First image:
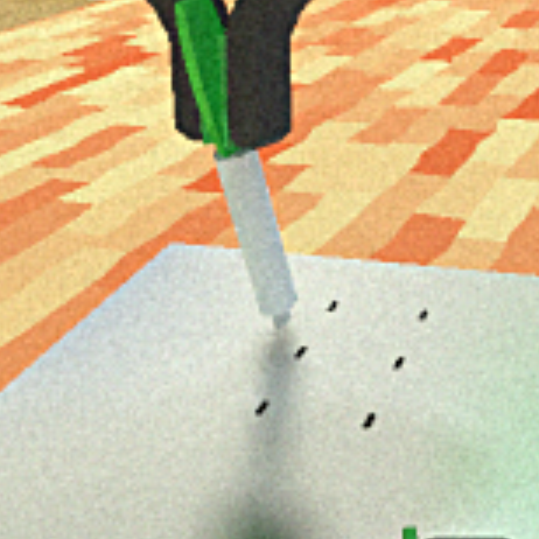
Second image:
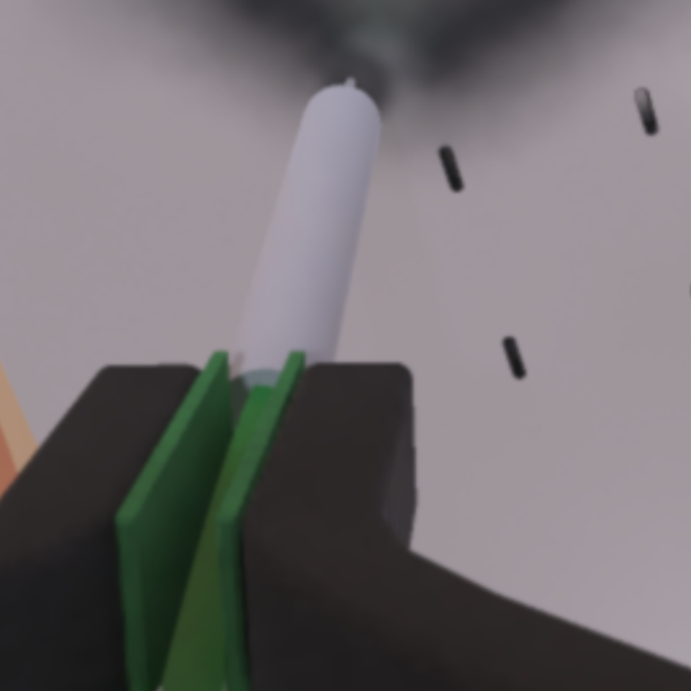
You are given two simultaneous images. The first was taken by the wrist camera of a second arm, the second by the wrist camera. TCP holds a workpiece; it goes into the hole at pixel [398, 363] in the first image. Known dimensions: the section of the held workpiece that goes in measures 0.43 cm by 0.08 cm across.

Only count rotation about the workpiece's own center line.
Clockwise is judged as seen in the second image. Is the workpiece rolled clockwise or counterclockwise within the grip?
clockwise

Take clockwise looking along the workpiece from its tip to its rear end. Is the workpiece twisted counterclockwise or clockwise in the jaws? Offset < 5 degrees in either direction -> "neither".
counterclockwise
